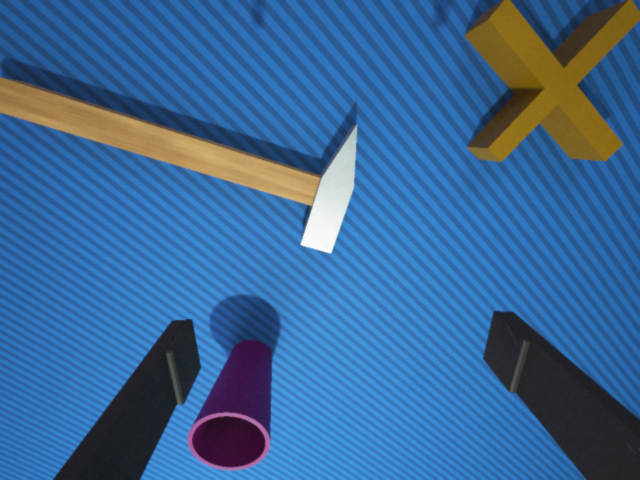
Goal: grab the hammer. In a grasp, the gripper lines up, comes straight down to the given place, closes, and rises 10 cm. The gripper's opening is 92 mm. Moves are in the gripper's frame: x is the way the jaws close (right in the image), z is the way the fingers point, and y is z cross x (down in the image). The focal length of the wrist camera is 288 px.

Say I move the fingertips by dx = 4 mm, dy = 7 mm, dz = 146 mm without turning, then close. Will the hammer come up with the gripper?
No

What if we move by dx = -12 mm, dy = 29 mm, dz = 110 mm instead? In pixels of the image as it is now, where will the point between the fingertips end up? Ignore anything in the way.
(308, 271)

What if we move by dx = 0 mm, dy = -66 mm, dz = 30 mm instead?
(338, 120)
